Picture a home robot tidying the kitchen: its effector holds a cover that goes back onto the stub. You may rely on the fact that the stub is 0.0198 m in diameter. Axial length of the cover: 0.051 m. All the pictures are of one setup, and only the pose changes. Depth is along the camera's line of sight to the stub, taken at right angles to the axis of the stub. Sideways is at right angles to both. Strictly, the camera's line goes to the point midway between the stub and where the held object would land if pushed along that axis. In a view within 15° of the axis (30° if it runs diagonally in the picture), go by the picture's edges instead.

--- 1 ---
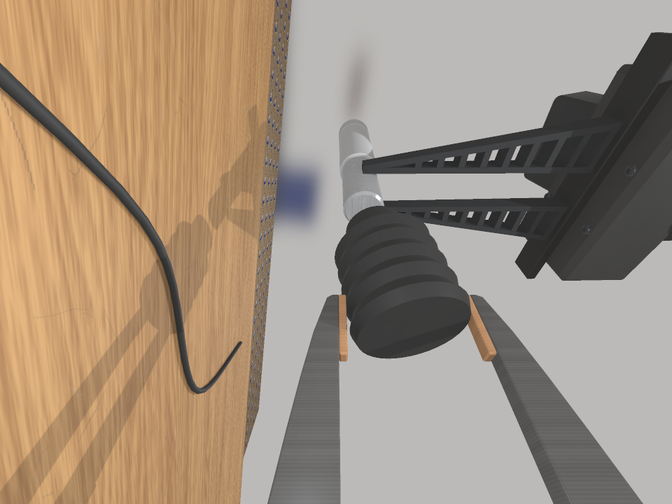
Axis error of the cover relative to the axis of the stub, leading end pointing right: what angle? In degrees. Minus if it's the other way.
-8
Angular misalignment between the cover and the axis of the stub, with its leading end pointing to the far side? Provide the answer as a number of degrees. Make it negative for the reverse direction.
-5
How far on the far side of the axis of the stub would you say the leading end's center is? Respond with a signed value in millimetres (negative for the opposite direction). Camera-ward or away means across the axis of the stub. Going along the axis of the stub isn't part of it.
0.7
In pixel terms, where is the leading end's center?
[373, 228]
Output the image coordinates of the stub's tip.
[363, 210]
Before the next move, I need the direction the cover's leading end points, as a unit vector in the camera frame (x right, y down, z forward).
[-0.15, -0.69, 0.70]

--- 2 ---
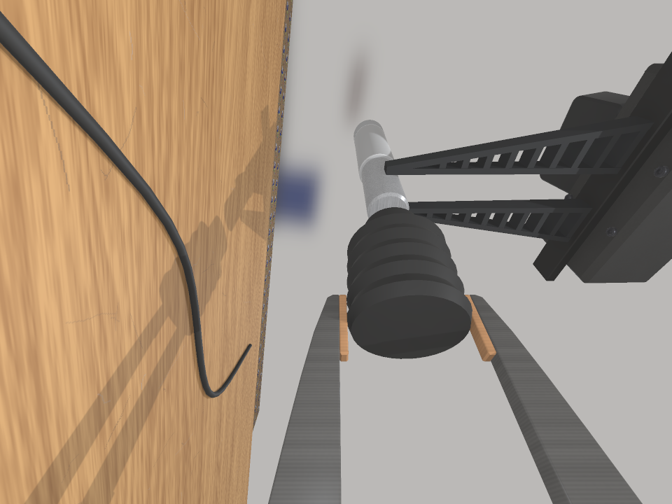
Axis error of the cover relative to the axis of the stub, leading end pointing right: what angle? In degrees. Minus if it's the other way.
3
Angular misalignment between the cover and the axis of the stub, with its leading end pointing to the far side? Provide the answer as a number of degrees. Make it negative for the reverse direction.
-1
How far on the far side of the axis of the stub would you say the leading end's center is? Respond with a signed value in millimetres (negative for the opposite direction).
1.9
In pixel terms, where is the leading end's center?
[391, 230]
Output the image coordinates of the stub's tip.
[388, 212]
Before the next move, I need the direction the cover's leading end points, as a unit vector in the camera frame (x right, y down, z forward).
[0.04, -0.68, 0.73]

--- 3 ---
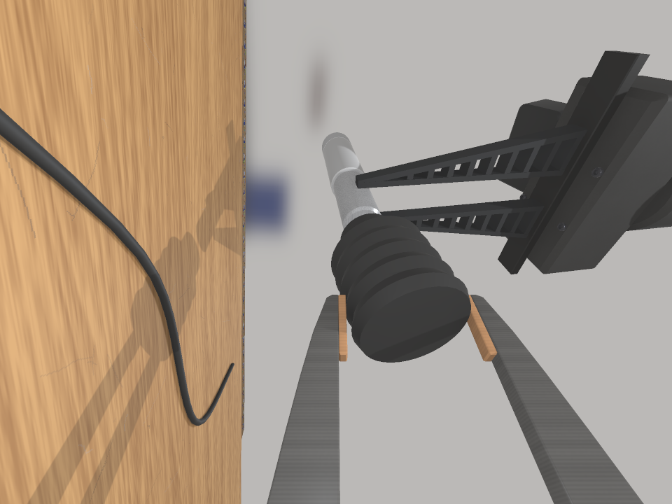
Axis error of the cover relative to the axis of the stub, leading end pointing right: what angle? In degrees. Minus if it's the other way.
-6
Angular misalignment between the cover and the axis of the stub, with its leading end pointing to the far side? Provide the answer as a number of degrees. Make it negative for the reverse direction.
1
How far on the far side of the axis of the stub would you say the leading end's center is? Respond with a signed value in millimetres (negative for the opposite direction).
-2.2
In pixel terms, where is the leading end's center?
[366, 237]
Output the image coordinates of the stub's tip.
[363, 225]
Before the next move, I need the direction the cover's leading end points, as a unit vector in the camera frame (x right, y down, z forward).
[-0.21, -0.60, 0.77]

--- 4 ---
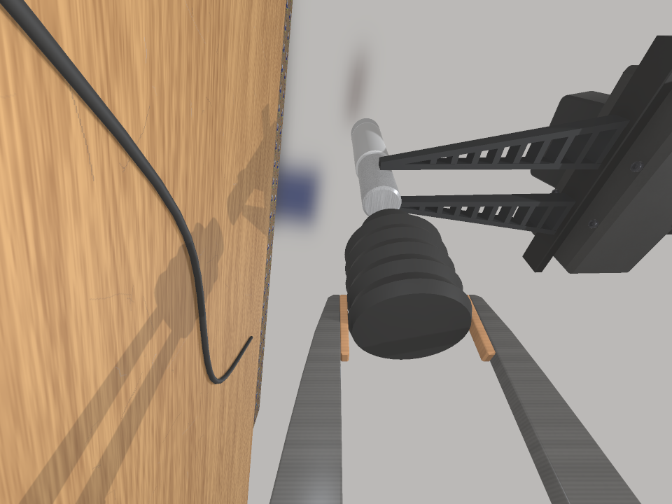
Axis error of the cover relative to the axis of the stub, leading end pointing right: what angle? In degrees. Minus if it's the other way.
0
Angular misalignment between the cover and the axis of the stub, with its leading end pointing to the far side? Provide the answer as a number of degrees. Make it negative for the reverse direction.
0
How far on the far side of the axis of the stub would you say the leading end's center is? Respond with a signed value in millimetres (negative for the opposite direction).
0.7
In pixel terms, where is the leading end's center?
[387, 231]
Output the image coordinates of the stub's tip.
[382, 204]
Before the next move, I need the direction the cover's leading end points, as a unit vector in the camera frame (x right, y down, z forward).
[0.00, -0.66, 0.75]

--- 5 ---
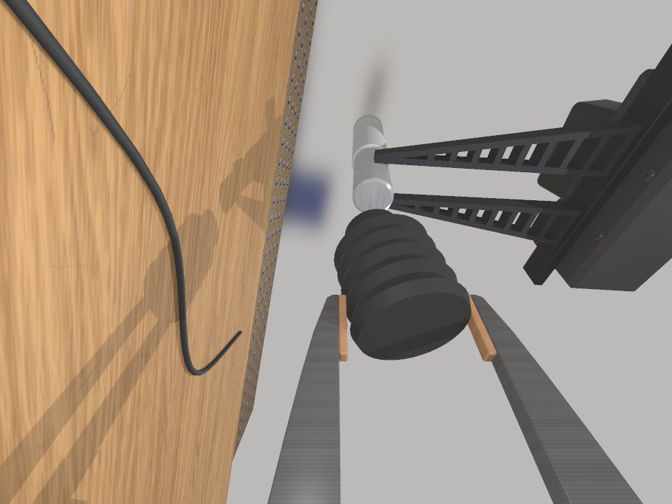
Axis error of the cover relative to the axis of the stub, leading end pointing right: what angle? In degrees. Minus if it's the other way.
-13
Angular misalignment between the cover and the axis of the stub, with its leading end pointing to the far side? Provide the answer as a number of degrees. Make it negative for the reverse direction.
-3
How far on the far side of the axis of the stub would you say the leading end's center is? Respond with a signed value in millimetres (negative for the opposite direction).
6.6
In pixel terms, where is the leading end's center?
[371, 232]
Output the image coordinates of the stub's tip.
[373, 198]
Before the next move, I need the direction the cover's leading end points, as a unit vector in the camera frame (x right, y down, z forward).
[-0.16, -0.66, 0.74]

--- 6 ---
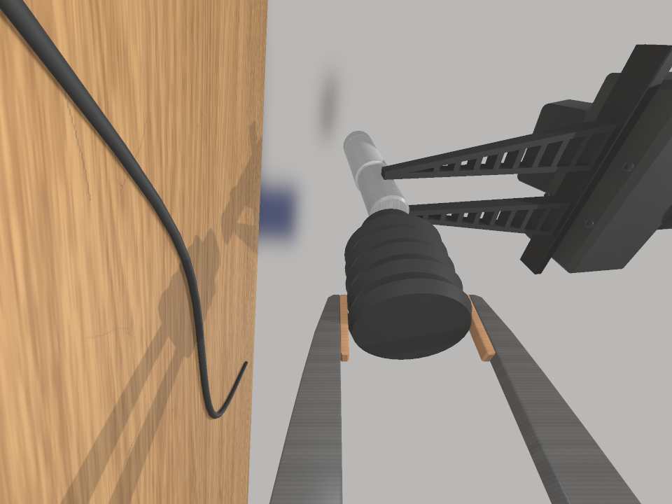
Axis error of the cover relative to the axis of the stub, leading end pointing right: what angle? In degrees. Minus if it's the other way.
6
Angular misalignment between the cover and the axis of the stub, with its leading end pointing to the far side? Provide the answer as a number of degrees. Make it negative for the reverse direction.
0
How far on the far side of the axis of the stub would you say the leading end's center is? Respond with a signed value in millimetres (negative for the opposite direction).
-2.1
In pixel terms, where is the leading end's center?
[387, 231]
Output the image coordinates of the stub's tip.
[390, 214]
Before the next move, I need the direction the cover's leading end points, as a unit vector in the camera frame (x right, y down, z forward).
[0.00, -0.66, 0.75]

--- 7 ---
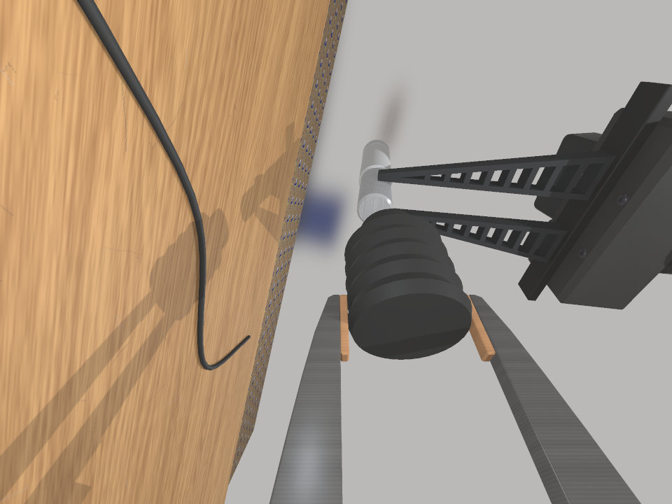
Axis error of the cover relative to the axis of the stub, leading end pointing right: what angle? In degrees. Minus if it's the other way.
-7
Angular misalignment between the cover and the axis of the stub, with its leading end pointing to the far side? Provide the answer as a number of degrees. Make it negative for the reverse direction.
-6
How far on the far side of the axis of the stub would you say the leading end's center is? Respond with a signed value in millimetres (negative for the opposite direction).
-4.8
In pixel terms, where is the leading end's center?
[387, 231]
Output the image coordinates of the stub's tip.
[374, 210]
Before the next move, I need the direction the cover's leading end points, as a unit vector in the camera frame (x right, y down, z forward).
[0.00, -0.66, 0.75]

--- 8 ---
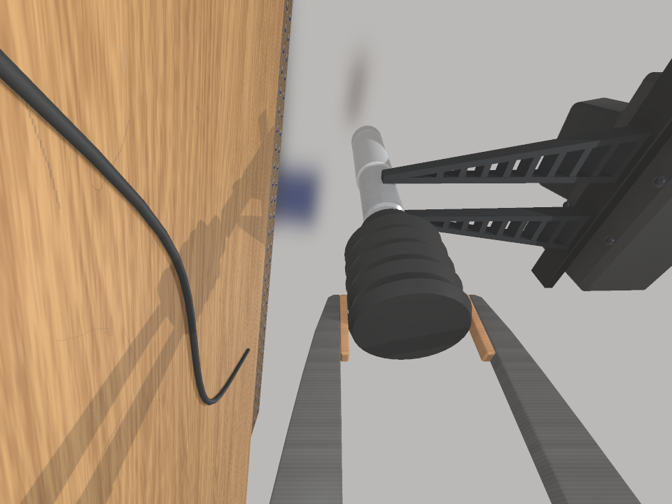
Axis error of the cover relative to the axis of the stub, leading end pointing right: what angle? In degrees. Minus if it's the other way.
0
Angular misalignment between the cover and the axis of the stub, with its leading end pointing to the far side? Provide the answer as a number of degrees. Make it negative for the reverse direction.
0
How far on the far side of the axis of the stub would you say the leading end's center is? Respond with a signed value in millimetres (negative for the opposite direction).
0.0
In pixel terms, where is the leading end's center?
[387, 231]
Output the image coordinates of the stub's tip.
[385, 221]
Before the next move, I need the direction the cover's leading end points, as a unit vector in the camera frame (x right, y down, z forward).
[0.00, -0.66, 0.75]
